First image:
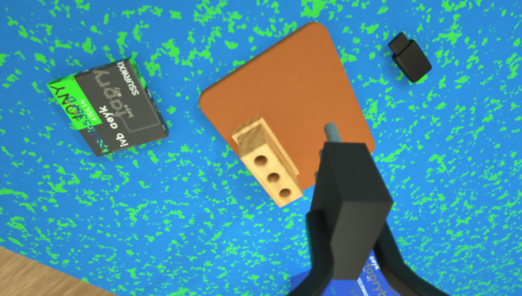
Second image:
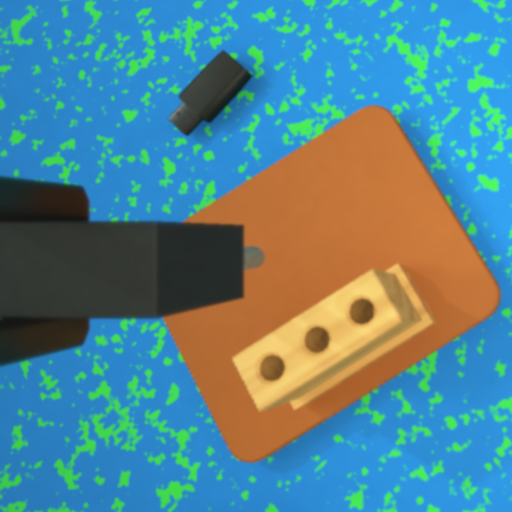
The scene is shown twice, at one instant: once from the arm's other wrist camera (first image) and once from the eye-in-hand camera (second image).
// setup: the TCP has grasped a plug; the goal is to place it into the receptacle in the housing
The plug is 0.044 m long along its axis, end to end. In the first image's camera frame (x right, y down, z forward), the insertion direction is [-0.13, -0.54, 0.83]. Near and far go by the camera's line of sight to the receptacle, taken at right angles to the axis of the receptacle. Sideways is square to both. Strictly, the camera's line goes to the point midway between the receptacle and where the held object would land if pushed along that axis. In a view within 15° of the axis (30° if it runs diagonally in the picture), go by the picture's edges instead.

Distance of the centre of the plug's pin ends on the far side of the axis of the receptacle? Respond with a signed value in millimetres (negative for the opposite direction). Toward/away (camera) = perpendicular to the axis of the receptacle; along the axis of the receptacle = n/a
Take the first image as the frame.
-12.8
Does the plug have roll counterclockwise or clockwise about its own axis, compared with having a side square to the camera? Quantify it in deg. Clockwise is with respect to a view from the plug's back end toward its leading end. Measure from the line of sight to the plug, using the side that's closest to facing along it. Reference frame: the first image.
Clockwise, 22 deg
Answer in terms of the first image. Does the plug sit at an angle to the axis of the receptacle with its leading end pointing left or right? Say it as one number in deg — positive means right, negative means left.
+9
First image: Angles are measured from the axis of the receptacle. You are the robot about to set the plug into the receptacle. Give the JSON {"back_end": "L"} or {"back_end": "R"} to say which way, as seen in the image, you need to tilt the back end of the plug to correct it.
{"back_end": "R"}
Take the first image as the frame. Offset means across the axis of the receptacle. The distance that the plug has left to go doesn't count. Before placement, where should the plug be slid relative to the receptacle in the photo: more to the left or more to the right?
It should be slid more to the left.
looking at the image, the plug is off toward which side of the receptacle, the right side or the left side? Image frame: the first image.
the right side
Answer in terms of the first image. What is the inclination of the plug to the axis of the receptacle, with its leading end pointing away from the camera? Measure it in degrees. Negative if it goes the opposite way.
-2
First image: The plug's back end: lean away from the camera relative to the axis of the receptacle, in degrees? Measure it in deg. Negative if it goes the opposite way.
+2
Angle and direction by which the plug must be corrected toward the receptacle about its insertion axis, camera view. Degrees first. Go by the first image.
32° counterclockwise
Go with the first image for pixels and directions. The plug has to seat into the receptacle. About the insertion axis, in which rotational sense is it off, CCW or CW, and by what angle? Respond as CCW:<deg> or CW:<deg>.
CW:32
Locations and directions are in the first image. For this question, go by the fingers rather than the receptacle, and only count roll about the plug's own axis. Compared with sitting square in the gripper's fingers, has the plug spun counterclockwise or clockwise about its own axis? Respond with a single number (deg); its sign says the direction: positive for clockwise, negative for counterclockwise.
0
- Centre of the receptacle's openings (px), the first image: (273, 178)
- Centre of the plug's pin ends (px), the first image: (324, 152)
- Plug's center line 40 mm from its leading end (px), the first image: (348, 235)
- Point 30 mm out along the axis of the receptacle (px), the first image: (287, 226)
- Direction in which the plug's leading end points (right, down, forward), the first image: [0.01, -0.61, 0.79]
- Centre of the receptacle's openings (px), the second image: (315, 339)
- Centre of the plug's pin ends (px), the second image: (196, 257)
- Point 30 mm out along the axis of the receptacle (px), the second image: (242, 349)
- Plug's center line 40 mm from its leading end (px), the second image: (39, 268)
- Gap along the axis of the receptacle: 12.2 mm
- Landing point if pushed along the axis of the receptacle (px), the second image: (229, 262)
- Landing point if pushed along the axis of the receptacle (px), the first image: (315, 137)
